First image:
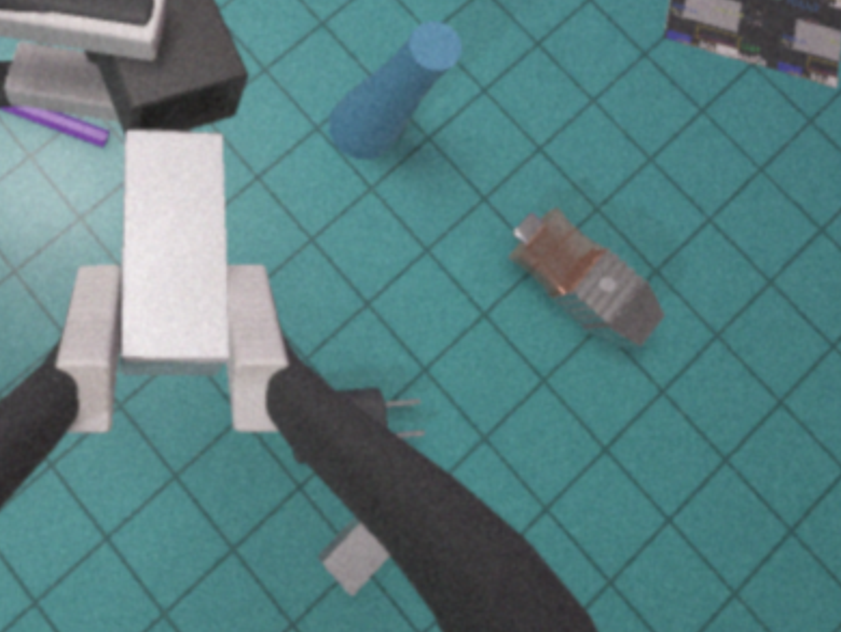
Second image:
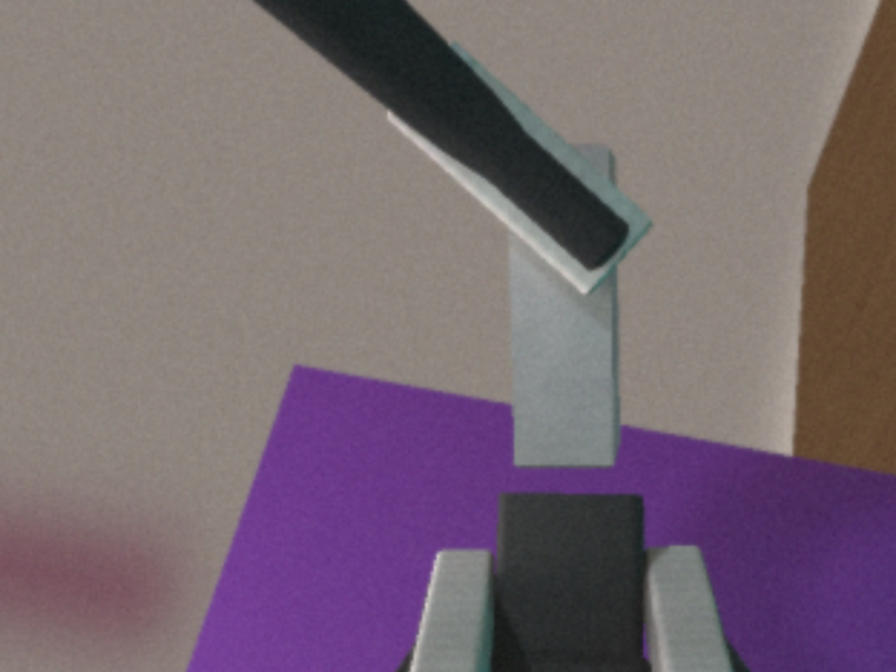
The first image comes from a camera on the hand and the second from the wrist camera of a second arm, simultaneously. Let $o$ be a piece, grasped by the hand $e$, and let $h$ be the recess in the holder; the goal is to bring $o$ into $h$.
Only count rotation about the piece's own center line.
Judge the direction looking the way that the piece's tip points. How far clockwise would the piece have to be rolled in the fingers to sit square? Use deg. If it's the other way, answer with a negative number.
-5
